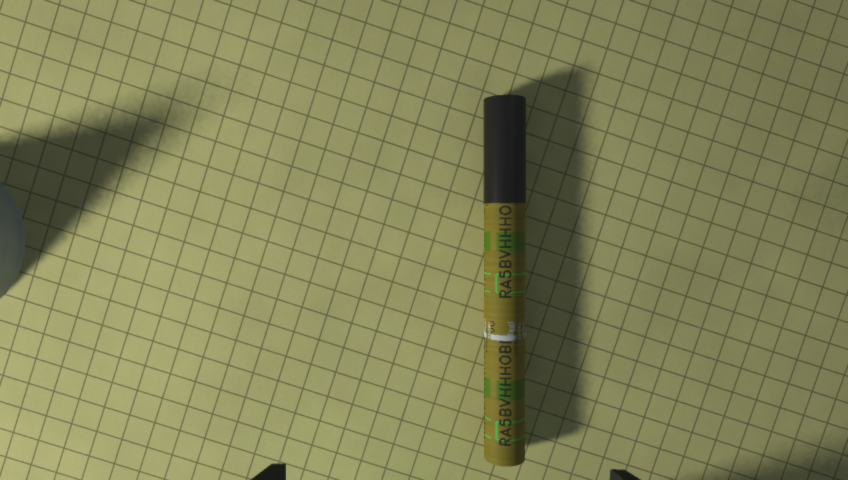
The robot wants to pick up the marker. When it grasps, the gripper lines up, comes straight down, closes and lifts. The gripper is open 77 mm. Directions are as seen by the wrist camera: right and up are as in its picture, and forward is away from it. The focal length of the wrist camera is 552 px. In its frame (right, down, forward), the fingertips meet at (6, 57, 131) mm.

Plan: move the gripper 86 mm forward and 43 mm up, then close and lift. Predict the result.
It's held firmly, and lifts cleanly.
